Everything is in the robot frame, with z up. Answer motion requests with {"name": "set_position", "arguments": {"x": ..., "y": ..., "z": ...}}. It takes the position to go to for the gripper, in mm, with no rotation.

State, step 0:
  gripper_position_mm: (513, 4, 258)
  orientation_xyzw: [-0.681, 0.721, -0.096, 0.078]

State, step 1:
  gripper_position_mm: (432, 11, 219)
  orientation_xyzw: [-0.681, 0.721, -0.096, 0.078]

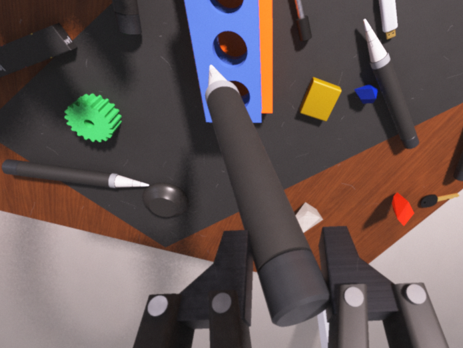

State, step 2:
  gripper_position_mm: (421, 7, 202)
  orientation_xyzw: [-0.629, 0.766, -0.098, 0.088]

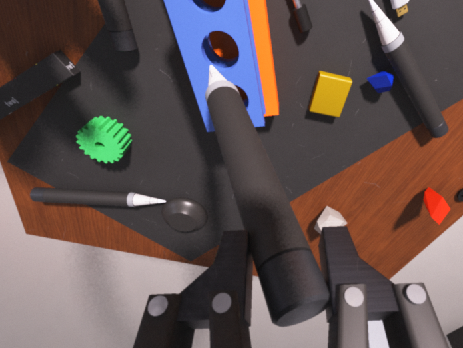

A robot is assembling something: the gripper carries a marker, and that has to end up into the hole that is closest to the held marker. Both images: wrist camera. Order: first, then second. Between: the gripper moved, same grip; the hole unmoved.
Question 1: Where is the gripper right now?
(421, 7, 202)
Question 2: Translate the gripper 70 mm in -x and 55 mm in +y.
{"name": "set_position", "arguments": {"x": 351, "y": 62, "z": 202}}
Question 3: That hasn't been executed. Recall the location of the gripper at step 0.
(513, 4, 258)
